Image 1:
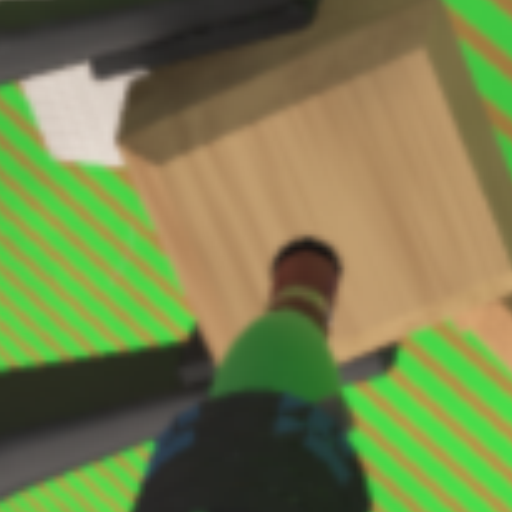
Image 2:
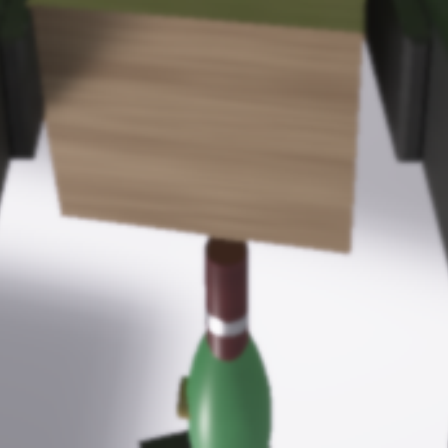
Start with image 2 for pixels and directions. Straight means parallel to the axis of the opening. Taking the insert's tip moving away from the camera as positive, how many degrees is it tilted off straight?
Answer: 7°
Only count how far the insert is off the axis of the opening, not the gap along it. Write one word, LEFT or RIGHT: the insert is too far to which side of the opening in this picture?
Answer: RIGHT
